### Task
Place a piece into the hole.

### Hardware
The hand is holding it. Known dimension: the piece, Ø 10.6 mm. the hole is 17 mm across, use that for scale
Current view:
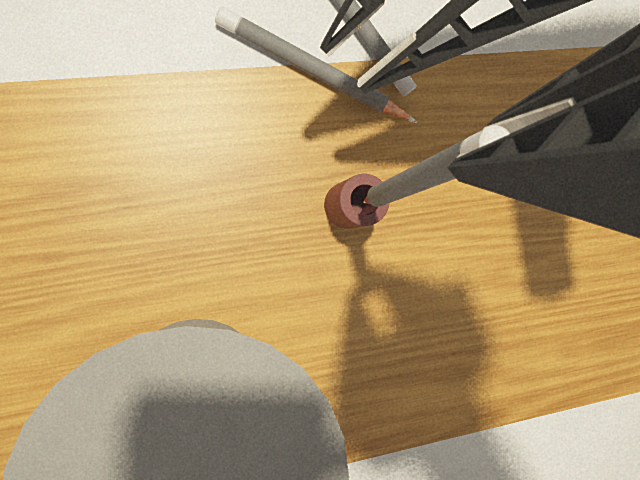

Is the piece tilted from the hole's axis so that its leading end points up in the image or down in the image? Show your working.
Leading end at (364, 202)
50 mm back along its center line: (395, 188)
If it were straight, that would be at (398, 192)
The difference has a component of 4.4 px up in the image
At about 2.24 px/mm, that's 4.4 / 2.24 = 2.0 mm
Its tail end leans asin(2.0 / 50) = 2° that way, so its leading end points down in the image
Answer: down
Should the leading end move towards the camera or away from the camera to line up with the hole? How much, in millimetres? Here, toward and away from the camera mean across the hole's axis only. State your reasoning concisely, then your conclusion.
Leading end at (364, 202), hole at (365, 199)
Gap along the axis ≈ 0.2 mm
Pushed straight in, it lands at (364, 202)
Its miss has a component of 1.5 px towards the camera
Scale that way ≈ 1.75 px/mm
Offset = 1.5 / 1.75 = 0.9 mm
Answer: away, 0.9 mm
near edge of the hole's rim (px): (350, 203)
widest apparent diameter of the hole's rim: 31 px
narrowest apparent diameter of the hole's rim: 29 px
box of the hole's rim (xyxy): [350, 184, 379, 215]
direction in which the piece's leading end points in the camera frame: [-0.19, 0.05, 0.98]
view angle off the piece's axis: 17°
